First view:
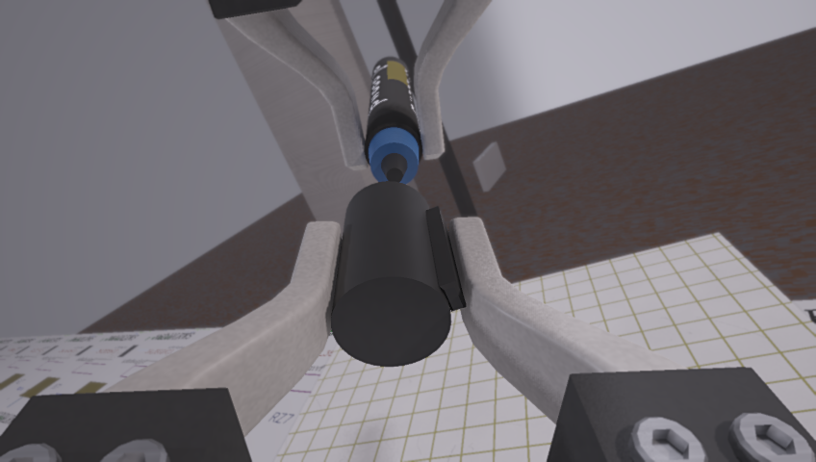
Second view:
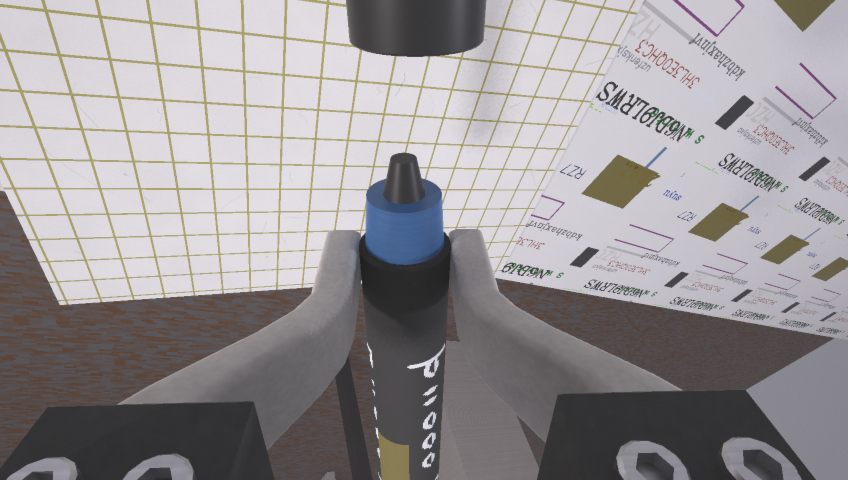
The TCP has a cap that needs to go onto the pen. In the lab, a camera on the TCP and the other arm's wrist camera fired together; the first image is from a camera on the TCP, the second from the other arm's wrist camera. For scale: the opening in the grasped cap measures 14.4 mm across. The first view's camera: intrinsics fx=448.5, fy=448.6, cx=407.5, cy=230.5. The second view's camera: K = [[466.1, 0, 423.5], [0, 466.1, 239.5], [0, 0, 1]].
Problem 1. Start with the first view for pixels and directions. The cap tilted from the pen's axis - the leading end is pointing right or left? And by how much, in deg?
1° left
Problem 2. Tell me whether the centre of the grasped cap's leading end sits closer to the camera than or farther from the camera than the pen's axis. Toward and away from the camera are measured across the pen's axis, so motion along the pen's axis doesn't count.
Farther
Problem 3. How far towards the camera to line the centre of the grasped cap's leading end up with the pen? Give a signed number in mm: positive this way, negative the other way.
2.5
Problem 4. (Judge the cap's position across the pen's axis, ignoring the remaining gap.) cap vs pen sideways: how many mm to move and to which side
1.6 mm, right
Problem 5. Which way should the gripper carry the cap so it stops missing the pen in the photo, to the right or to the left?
It should carry it to the right.
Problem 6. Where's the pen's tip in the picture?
[394, 175]
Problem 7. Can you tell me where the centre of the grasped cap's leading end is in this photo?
[388, 219]
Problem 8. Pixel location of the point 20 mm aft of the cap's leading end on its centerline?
[390, 280]
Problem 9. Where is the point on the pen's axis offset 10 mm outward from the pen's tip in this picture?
[395, 195]
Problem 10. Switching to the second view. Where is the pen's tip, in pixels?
[403, 158]
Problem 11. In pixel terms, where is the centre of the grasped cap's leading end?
[416, 40]
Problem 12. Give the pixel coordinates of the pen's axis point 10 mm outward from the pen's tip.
[402, 88]
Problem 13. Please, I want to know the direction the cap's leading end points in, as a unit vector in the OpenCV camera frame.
[0.00, 0.82, 0.58]
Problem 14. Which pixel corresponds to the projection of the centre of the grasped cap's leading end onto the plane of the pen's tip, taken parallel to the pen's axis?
[416, 151]
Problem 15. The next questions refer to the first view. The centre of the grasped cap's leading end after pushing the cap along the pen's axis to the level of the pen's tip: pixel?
[388, 185]
